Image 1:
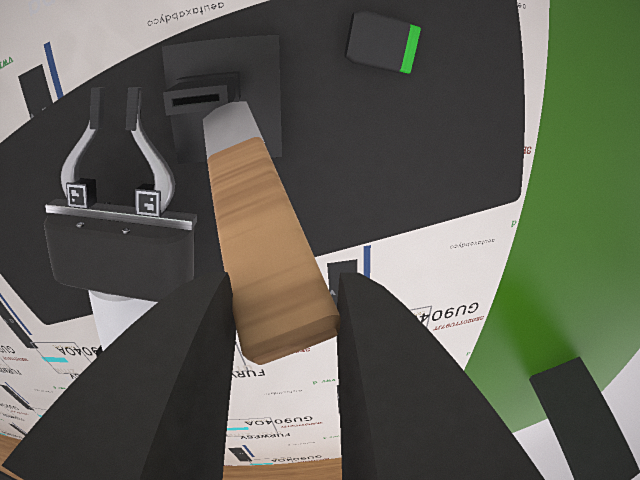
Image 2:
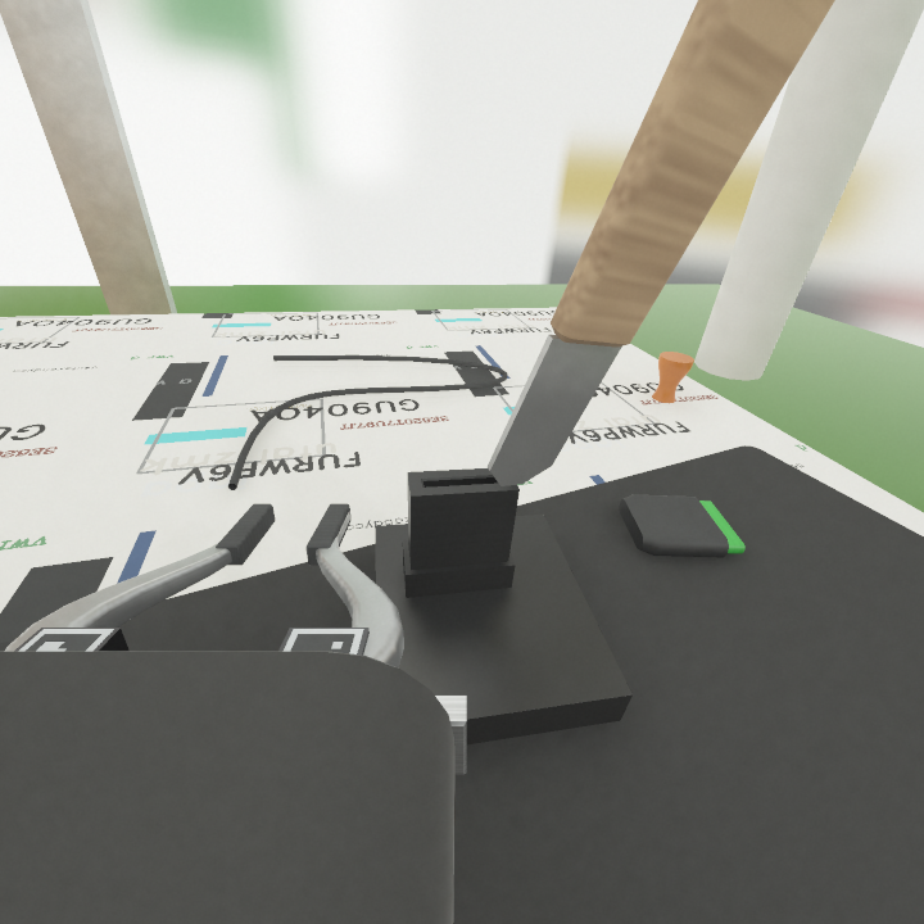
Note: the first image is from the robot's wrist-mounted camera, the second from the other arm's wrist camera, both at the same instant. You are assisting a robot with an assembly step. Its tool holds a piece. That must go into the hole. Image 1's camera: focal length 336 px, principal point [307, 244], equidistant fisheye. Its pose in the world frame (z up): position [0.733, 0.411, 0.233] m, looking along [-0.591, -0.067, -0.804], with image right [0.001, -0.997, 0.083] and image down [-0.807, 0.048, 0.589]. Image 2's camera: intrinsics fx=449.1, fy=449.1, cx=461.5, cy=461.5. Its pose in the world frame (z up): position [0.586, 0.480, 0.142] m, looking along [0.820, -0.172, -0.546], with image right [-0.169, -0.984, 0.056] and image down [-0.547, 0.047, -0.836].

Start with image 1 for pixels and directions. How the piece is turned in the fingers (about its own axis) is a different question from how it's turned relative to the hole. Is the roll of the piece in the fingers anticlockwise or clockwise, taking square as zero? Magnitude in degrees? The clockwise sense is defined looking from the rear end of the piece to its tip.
14° anticlockwise
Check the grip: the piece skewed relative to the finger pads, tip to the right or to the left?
Left
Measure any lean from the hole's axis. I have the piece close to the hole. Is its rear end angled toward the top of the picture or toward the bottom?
Bottom
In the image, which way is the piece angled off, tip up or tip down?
Tip up
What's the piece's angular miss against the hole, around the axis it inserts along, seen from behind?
16 degrees counterclockwise
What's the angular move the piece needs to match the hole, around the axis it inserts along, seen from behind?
16 degrees clockwise
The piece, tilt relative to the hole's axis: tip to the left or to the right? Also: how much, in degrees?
13° left
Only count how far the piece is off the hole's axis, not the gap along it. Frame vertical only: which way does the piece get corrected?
Toward the top
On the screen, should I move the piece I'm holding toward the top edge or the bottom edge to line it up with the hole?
top
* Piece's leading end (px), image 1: [223, 106]
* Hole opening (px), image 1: [195, 100]
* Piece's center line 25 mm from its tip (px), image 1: [228, 125]
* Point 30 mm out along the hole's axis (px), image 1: [180, 114]
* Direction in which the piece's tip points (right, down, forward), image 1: [-0.30, -0.69, 0.66]
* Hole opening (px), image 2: [462, 480]
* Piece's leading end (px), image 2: [511, 484]
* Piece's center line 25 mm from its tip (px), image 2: [543, 423]
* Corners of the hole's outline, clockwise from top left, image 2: [423, 479], [499, 475], [501, 481], [424, 486]
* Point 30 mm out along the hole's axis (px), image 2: [468, 395]
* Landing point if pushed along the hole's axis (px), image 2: [510, 486]
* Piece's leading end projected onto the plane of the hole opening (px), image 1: [223, 105]
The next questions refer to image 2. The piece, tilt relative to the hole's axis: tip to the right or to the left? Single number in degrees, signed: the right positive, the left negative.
-15
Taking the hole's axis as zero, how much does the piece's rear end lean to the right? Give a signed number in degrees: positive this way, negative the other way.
15
